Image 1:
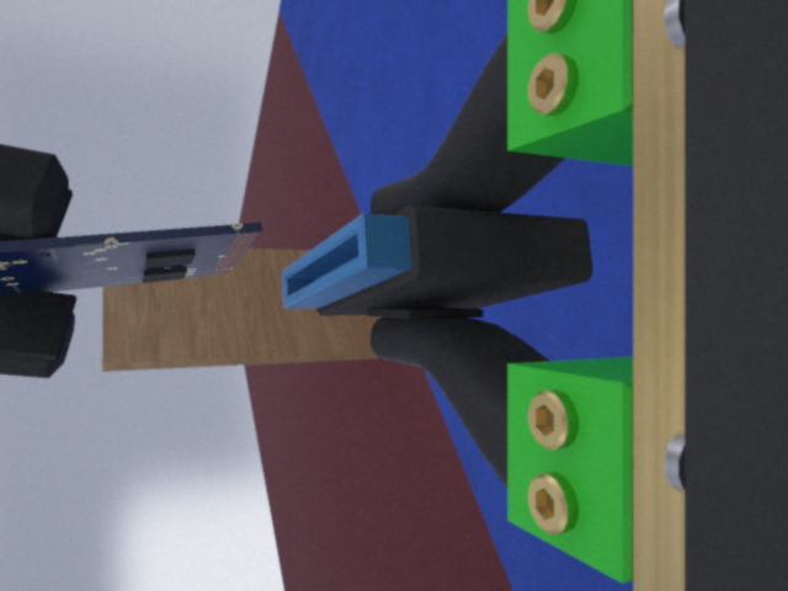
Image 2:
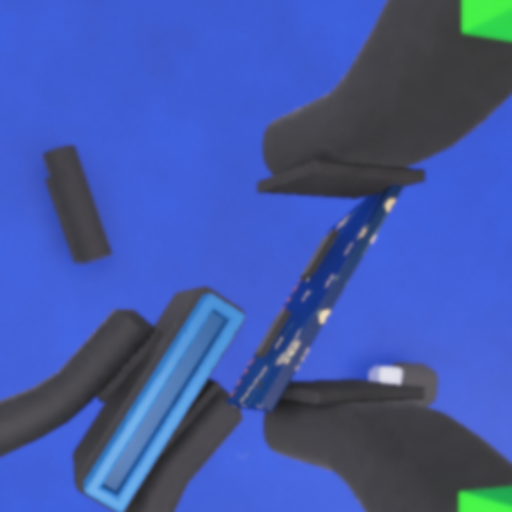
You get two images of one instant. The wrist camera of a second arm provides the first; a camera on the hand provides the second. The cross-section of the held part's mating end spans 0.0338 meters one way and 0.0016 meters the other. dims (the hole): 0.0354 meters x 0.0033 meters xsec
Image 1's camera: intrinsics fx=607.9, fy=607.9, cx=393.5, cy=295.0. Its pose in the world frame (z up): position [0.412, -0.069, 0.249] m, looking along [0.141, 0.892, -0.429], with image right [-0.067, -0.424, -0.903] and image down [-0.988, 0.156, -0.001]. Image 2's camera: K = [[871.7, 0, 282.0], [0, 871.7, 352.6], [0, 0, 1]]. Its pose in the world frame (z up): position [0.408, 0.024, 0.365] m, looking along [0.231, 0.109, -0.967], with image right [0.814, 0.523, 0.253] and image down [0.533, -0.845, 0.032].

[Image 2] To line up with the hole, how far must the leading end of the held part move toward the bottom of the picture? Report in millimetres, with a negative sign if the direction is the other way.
14.3
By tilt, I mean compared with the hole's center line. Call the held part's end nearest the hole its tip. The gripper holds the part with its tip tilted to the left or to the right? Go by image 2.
The tip is tilted to the right.
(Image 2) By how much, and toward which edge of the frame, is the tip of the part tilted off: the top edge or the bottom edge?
5° toward the bottom edge
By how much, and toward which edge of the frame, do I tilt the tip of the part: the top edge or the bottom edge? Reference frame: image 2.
5° toward the top edge
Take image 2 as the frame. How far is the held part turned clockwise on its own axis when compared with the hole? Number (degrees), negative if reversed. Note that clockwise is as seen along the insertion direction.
-1
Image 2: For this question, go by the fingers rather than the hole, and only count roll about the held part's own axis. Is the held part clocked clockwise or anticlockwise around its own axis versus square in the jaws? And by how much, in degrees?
32° clockwise
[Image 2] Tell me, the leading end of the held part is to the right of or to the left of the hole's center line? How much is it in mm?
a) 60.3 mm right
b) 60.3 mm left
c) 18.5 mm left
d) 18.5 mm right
d
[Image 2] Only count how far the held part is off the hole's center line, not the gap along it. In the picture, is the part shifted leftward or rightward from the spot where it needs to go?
It's shifted rightward.
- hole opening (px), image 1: [315, 269]
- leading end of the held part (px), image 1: [243, 250]
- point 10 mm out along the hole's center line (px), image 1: [253, 267]
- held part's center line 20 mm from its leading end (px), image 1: [130, 261]
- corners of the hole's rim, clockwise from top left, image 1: [284, 278], [356, 231], [357, 255], [285, 296]
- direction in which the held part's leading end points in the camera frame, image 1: [0.90, -0.13, 0.43]
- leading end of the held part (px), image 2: [281, 317]
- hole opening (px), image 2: [166, 402]
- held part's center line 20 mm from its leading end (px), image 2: [303, 305]
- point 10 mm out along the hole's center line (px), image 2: [173, 408]
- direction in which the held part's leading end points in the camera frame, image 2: [-0.16, 0.05, 0.99]
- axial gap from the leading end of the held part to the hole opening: 6.6 mm
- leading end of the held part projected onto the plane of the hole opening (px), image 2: [272, 317]
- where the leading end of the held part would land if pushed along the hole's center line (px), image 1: [277, 251]
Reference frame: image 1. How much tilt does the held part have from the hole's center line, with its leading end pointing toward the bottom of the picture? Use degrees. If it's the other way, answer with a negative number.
-7
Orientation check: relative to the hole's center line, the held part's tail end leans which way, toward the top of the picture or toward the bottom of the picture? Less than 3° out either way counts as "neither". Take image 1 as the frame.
down
